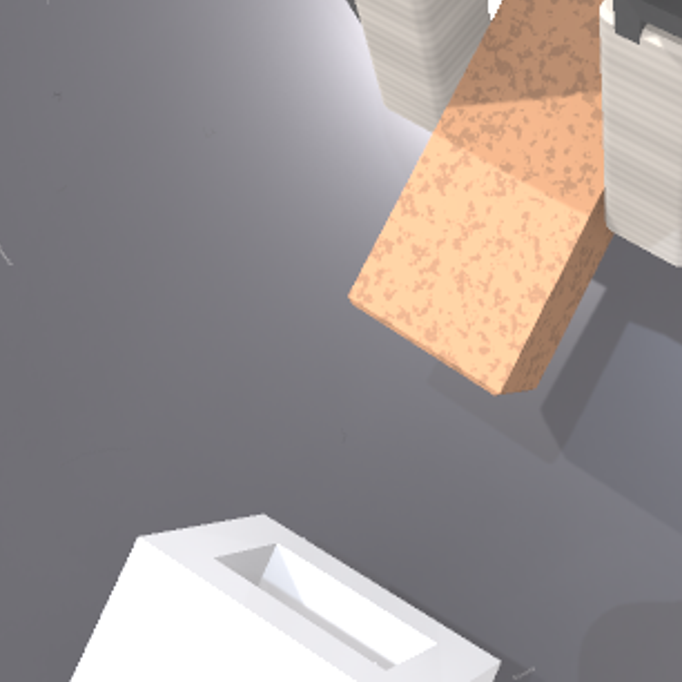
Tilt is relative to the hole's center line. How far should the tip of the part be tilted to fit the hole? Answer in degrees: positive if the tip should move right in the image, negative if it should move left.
+4°

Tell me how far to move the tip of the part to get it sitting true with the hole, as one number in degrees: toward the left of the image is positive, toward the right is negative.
-4°

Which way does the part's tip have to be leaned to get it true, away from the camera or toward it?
Toward
